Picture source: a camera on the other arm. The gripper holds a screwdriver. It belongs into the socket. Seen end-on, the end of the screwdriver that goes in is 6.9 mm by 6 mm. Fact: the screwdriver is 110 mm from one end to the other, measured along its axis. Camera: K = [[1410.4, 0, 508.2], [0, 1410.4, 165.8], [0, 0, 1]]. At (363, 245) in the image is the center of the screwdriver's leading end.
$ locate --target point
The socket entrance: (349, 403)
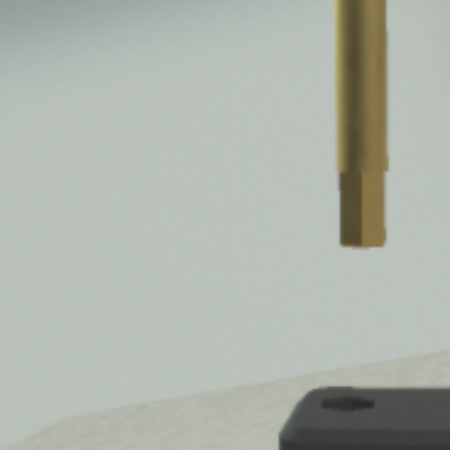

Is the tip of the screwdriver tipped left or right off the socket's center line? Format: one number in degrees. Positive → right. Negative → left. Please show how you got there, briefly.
Tip at (363, 245)
30 mm back along its center line: (360, 20)
If it were straight, that would be at (364, 20)
The difference has a component of 3.8 px left
At about 7.58 px/mm, that's 3.8 / 7.58 = 0.5 mm
Its rear end leans asin(0.5 / 30) = 1° that way, so its tip points right
So: +1
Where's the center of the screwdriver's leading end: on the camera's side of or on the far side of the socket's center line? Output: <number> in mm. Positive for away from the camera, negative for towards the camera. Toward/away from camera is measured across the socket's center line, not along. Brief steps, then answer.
Tip at (363, 245), socket at (349, 403)
Gap along the axis ≈ 16.7 mm
Pushed straight in, it lands at (362, 367)
Its miss has a component of 35.2 px away from the camera
Scale that way ≈ 1.8 px/mm
Offset = 35.2 / 1.8 = 19.6 mm
So: +19.6
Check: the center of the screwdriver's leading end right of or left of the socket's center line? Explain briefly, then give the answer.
Tip at (363, 245), socket at (349, 403)
Gap along the axis ≈ 16.7 mm
Pushed straight in, it lands at (362, 367)
Its miss has a component of 13.1 px right
Scale that way ≈ 7.86 px/mm
Offset = 13.1 / 7.86 = 1.7 mm
So: right
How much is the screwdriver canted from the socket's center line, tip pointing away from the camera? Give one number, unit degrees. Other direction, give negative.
-1
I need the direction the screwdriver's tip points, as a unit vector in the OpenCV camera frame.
[0.00, 1.00, 0.06]
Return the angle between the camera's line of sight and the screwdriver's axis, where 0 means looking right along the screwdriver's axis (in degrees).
83°
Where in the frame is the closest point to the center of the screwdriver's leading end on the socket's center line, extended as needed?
(349, 267)
